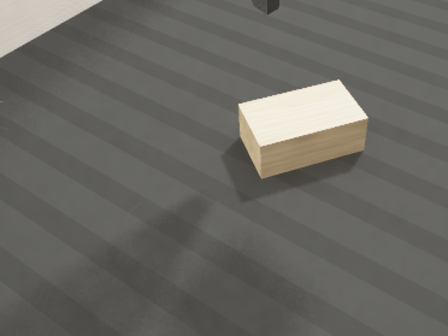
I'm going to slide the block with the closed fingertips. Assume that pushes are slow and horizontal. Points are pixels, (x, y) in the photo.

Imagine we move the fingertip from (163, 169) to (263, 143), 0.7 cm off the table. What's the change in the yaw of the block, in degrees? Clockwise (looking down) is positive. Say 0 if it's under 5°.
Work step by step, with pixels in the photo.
In the photo, it goes mostly right.
The center of mass is at (301, 127). Projected to the push's height, it's at (301, 133).
The push's line passes through the center of mass.
Pushing right, through the center of mass, slides it with almost no turn.
Answer: 0
